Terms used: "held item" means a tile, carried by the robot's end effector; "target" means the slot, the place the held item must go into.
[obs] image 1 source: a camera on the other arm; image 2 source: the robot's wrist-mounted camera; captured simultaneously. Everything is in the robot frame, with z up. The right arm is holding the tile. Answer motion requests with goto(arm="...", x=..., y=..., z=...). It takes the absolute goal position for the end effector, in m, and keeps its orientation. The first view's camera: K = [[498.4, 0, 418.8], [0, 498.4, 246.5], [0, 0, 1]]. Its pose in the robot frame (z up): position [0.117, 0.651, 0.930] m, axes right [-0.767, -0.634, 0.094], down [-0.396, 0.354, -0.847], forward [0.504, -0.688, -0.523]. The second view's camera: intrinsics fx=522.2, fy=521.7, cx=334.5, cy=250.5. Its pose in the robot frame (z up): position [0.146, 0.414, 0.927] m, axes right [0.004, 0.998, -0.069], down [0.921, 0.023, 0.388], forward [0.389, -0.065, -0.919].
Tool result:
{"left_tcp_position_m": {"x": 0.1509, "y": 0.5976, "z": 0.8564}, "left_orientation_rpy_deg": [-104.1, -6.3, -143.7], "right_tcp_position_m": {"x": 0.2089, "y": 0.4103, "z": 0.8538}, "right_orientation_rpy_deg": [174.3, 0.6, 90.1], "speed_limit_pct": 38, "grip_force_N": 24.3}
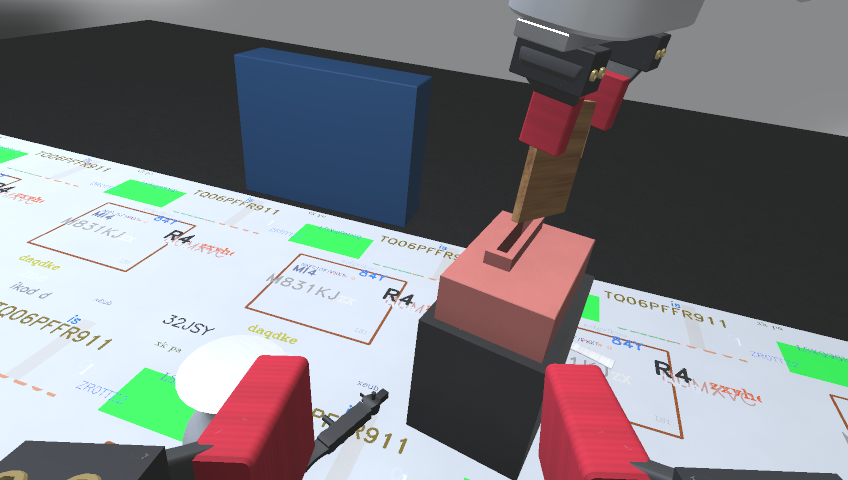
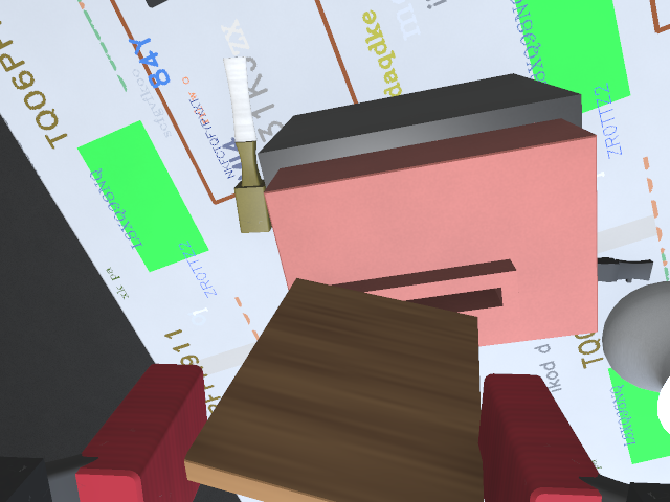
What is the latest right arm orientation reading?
[174.3, 0.6, 90.1]
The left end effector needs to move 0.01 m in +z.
goto(arm="left", x=0.1509, y=0.5976, z=0.8664)
